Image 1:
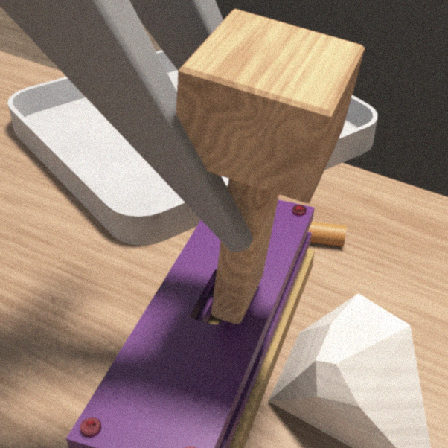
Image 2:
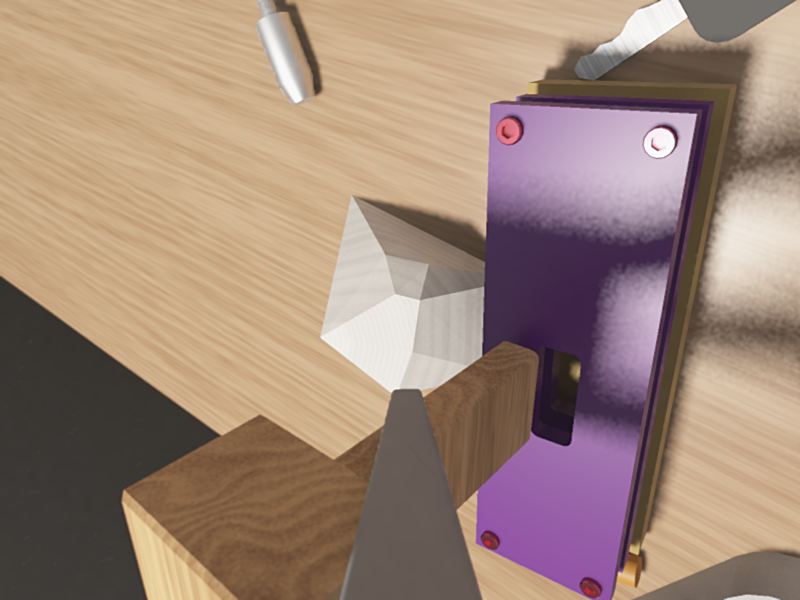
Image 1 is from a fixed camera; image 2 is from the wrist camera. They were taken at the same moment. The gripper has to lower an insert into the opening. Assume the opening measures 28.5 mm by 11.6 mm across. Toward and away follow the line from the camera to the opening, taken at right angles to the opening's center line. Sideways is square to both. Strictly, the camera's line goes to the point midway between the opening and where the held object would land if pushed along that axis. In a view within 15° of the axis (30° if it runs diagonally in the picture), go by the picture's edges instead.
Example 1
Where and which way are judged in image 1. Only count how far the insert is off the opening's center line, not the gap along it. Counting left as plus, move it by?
7.5 mm
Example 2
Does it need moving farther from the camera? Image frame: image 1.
Yes.
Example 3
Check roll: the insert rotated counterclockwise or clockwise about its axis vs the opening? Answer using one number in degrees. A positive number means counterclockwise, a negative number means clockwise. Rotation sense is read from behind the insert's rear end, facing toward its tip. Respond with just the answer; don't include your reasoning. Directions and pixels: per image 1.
-1
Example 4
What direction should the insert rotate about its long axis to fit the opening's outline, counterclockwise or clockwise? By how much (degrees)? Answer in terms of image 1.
1 degree counterclockwise
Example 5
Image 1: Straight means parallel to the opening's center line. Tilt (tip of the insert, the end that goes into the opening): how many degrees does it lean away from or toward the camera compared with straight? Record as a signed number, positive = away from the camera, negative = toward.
3°
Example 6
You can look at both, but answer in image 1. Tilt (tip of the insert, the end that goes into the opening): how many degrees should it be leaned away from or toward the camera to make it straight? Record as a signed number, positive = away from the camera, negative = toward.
-3°
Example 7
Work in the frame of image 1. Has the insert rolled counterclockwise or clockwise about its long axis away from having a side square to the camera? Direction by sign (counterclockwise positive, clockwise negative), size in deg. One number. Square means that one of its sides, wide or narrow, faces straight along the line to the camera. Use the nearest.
-13
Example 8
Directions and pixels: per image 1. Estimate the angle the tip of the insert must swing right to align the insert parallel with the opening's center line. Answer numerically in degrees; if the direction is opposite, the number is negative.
+6
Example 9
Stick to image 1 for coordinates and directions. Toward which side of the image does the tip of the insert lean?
Left
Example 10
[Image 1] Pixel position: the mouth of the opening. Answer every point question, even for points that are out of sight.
x=217, y=295
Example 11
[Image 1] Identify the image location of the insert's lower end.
x=237, y=295
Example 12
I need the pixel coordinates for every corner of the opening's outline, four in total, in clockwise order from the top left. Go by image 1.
x=215, y=267, x=244, y=274, x=219, y=325, x=188, y=317
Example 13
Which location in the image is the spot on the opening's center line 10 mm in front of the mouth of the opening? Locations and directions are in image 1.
x=217, y=275
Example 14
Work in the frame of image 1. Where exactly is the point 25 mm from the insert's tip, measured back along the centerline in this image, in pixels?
x=246, y=245
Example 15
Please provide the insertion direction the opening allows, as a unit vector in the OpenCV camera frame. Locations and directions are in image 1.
[-0.04, 0.72, 0.69]
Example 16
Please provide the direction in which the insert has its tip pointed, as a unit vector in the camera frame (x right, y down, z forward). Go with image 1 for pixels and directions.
[-0.14, 0.68, 0.72]
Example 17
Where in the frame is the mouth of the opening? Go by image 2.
x=554, y=397
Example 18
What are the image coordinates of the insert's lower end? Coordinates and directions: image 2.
x=517, y=390
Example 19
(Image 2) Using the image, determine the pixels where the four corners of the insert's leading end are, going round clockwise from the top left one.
x=506, y=342, x=537, y=353, x=528, y=437, x=499, y=424
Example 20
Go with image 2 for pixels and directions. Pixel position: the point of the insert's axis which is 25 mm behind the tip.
x=462, y=436
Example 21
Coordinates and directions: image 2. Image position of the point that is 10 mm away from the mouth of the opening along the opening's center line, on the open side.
x=539, y=417
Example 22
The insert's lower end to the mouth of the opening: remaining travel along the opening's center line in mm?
4.3 mm
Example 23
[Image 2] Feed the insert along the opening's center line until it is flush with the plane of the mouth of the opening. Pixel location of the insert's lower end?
x=524, y=383
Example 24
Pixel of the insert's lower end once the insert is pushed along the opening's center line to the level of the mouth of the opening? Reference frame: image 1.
x=237, y=303
